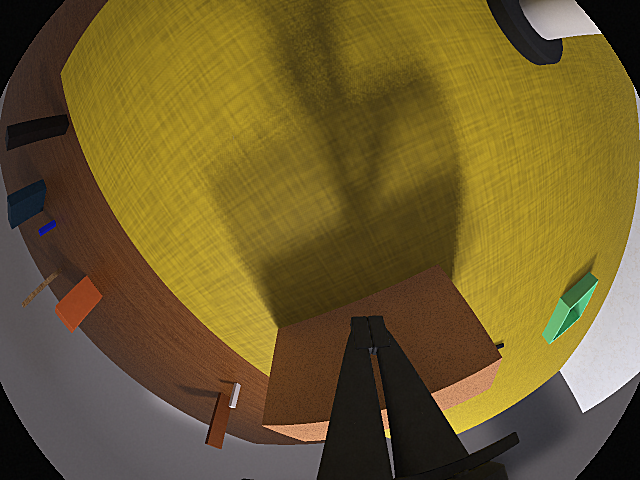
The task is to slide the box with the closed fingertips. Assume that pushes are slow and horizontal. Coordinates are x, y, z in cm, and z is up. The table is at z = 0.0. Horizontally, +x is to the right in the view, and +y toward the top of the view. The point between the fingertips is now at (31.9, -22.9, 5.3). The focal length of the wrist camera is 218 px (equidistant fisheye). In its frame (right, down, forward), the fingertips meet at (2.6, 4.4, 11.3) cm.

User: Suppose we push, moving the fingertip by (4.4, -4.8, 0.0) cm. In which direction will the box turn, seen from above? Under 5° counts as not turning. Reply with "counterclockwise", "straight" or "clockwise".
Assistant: clockwise

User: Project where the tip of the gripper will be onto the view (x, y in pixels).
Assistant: (414, 357)

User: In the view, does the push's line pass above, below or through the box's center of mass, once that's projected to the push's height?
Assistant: Above it
